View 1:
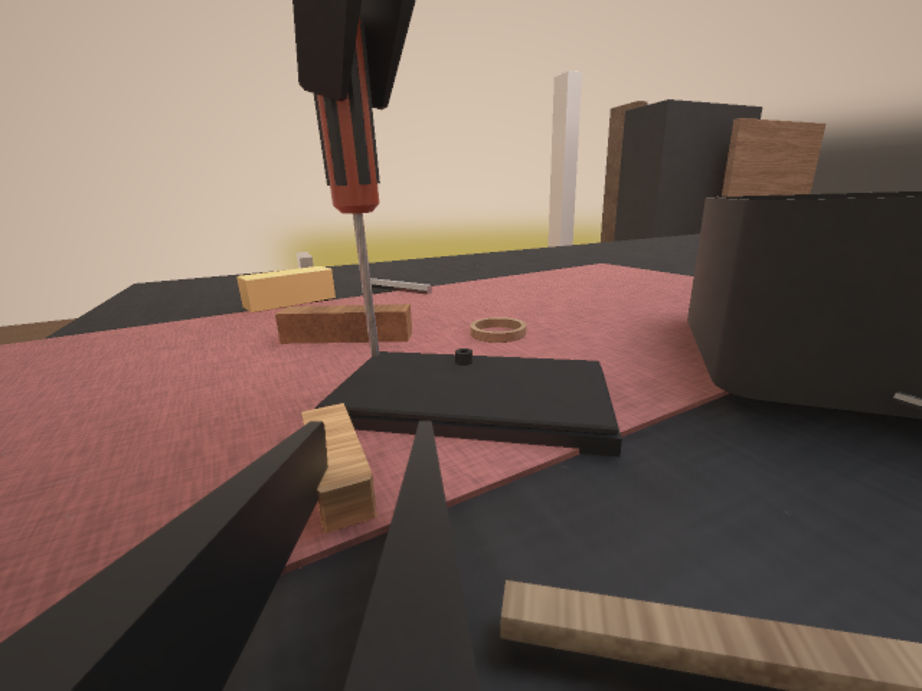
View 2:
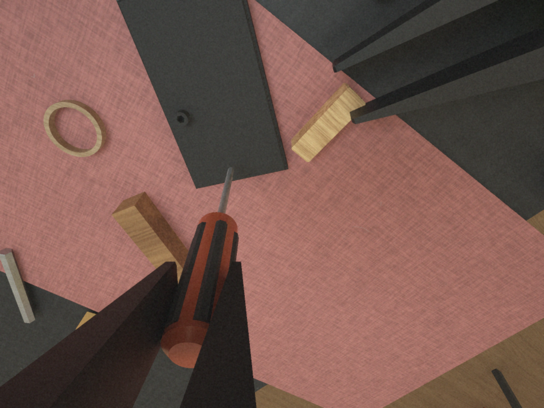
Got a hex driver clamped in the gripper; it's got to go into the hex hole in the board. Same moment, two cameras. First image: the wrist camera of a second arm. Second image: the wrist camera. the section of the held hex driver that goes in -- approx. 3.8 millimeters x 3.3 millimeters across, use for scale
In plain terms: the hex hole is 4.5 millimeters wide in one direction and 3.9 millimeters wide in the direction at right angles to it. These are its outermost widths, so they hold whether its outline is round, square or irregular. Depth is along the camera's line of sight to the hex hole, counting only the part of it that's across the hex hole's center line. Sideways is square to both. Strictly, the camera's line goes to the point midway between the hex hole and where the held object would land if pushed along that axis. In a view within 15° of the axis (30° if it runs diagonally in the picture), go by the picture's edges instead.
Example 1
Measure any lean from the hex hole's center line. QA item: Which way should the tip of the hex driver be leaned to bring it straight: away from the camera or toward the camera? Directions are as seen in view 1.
The tip should be leaned 2.9° toward the camera.
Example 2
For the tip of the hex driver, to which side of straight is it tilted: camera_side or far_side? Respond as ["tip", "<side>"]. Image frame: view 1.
["tip", "far_side"]
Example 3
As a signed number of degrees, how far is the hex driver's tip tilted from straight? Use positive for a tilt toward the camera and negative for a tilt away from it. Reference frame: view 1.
-2.9°
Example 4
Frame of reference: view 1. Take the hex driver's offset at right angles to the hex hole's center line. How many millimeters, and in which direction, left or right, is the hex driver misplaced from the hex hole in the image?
39.9 mm, left
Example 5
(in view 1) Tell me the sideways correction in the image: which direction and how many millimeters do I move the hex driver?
Right, 39.9 mm
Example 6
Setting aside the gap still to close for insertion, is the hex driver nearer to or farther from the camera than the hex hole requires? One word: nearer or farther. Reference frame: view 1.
nearer
